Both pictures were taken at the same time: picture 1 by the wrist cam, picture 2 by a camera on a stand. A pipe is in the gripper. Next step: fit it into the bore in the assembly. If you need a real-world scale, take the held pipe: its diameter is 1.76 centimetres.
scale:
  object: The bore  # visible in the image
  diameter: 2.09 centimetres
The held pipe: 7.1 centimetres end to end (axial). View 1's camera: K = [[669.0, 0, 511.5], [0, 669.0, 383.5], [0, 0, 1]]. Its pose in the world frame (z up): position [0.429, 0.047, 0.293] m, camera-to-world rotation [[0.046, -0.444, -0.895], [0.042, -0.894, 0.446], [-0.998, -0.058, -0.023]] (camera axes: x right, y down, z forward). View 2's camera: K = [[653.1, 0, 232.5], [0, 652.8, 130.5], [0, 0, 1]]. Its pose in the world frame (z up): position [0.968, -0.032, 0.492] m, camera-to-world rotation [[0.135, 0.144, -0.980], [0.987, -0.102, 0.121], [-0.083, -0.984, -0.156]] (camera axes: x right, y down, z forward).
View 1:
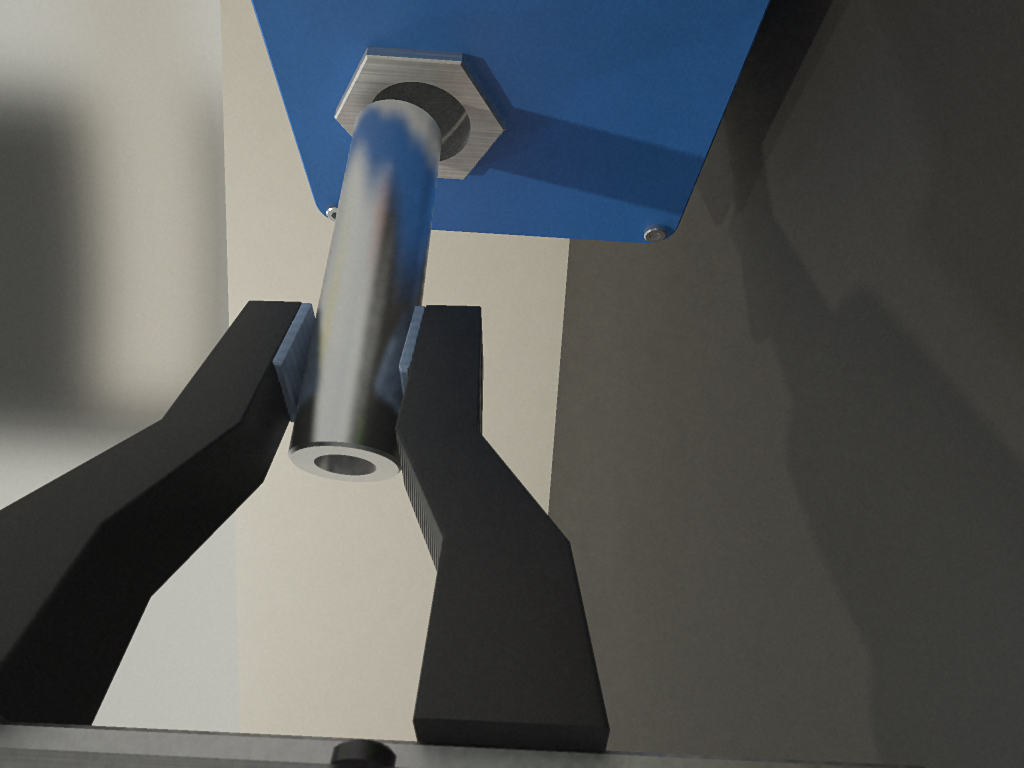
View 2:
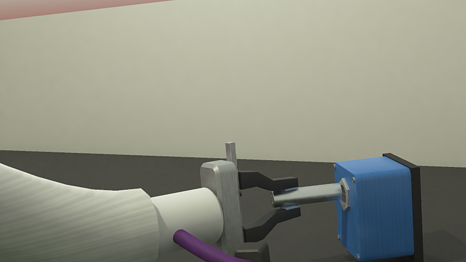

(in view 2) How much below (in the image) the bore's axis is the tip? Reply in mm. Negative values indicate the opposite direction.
-3.9

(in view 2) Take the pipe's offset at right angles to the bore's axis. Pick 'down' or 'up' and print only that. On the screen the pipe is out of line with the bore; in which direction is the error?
up

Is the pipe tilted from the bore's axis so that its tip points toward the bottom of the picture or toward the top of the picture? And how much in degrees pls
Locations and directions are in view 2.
0 deg

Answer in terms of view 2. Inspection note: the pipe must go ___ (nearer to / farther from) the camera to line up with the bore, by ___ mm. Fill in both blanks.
Farther from, 1.1 mm

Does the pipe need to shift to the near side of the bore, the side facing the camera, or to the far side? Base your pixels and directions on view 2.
far

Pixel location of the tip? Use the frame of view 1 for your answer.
(398, 135)

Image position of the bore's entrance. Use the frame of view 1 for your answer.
(420, 124)

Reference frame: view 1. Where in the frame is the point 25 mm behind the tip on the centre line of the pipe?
(382, 232)

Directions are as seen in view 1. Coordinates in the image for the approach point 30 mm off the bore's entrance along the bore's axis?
(403, 240)

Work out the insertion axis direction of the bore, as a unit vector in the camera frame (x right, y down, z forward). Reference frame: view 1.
[0.04, -0.89, 0.45]

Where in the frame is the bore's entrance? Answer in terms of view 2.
(342, 194)

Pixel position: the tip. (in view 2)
(339, 191)

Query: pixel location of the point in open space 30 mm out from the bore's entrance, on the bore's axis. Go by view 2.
(314, 198)

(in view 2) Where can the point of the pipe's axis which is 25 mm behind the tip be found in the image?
(316, 194)

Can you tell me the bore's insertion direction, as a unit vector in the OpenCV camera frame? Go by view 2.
[0.99, -0.10, 0.12]

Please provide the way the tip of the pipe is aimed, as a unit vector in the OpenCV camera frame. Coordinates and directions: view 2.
[0.99, -0.10, 0.12]

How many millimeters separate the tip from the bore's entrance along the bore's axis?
3.3 mm

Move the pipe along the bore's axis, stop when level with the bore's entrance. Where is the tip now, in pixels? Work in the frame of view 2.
(342, 191)

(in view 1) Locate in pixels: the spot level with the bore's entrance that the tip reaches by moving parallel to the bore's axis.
(400, 123)
